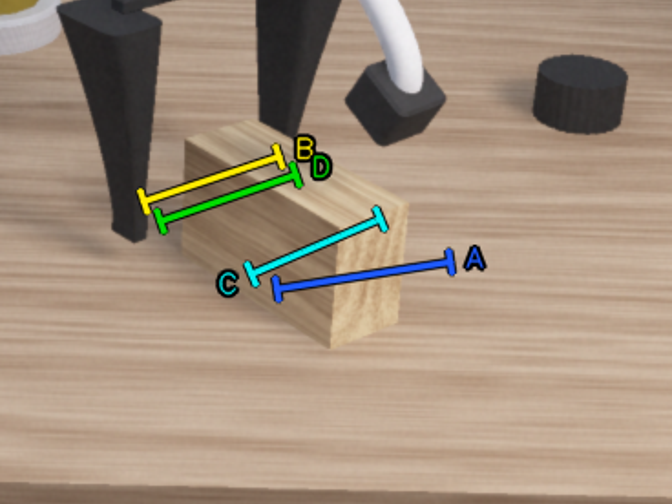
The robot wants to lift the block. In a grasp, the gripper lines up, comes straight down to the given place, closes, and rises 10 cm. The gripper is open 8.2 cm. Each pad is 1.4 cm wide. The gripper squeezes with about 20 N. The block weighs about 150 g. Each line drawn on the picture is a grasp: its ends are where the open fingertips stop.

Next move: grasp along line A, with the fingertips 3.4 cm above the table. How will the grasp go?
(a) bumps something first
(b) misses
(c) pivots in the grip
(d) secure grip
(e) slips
e
